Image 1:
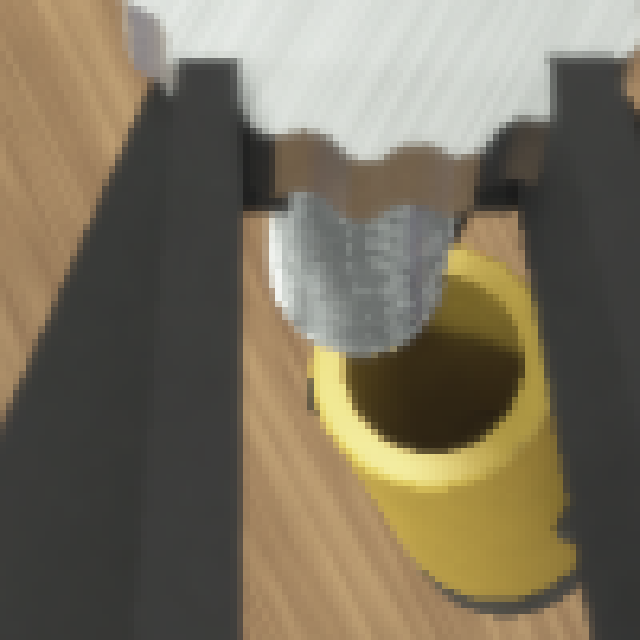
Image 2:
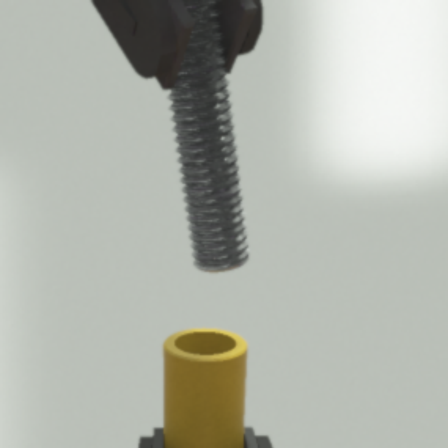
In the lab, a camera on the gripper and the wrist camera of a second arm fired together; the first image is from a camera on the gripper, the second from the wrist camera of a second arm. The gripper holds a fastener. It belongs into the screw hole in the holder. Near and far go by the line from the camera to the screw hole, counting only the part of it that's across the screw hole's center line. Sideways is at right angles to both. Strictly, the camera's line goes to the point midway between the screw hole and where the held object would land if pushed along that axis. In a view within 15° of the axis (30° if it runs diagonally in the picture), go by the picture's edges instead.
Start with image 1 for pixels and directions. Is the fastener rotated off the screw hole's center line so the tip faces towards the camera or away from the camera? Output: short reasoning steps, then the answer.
Tip at (357, 273)
30 mm back along its center line: (370, 125)
If it were straight, that would be at (279, 127)
The difference has a component of 36.8 px towards the camera
At about 15.74 px/mm, that's 36.8 / 15.74 = 2.3 mm
Its rear end leans asin(2.3 / 30) = 4° that way, so its tip points away from the camera
=> Away

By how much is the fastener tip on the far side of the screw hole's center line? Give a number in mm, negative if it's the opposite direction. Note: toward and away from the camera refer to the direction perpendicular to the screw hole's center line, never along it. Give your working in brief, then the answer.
Image 1: tip at (357, 273), screw hole at (432, 362)
Image 2: tip at (222, 261), screw hole at (205, 342)
Let g be the gap along the axis, d the offset away from image 1's camera, and s the offset to the right in image 1
s ≈ -1.9 mm
In image 1 it looks 7.6 mm out along the axis: 0.29 g + 0.96 d + 0.01 s = 7.6
In image 2 it looks 16.6 mm out along the axis: 0.92 g - 0.21 d - 0.32 s = 16.6
Solving: g = 18.0 mm, d = 2.5 mm
=> +2.5

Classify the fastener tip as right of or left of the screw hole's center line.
Left
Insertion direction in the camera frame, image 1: [0.18, 0.46, 0.87]
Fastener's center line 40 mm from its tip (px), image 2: (193, 51)
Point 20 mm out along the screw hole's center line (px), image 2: (206, 251)
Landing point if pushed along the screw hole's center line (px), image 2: (220, 342)
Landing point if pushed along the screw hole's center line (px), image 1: (394, 344)

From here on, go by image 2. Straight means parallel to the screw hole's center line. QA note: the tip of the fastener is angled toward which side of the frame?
Right

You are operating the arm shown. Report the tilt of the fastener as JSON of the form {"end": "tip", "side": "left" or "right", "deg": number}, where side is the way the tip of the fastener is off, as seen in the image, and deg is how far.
{"end": "tip", "side": "right", "deg": 9}
